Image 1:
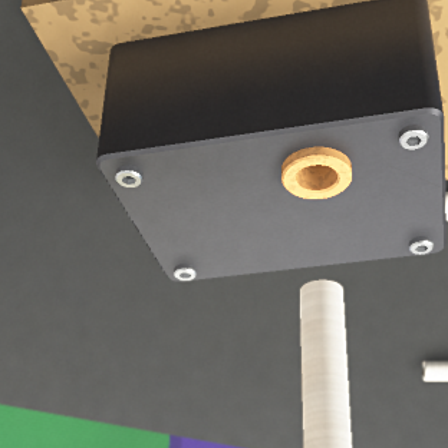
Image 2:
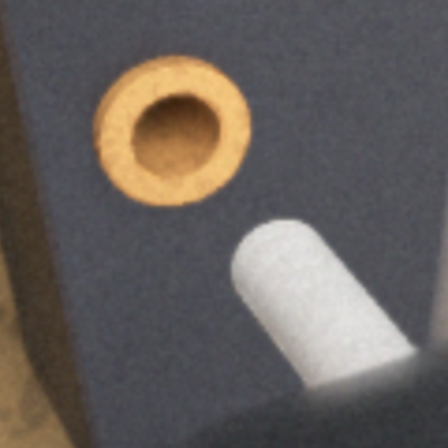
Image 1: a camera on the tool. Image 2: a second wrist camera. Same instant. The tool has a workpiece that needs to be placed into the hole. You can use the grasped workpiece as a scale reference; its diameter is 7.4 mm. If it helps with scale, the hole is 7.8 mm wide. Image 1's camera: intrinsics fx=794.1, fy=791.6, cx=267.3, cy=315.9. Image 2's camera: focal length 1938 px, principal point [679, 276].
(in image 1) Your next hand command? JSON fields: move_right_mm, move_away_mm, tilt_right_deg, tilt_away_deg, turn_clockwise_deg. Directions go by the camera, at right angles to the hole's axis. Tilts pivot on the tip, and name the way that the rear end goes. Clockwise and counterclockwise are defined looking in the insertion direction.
{"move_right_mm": 0.0, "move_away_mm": -0.1, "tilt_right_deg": 0, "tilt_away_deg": 0, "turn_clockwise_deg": 0}
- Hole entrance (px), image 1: [316, 179]
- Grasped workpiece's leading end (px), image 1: [321, 290]
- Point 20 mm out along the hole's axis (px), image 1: [320, 271]
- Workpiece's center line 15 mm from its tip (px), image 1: [324, 370]
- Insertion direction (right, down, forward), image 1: [0.00, -0.88, 0.47]
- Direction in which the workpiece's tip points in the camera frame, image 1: [0.00, -0.88, 0.47]
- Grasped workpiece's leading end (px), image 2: [278, 263]
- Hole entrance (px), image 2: [178, 138]
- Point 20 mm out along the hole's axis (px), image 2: [259, 241]
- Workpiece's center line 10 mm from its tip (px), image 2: [327, 325]
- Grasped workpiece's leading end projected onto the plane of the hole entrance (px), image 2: [178, 138]
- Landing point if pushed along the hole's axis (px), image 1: [316, 179]
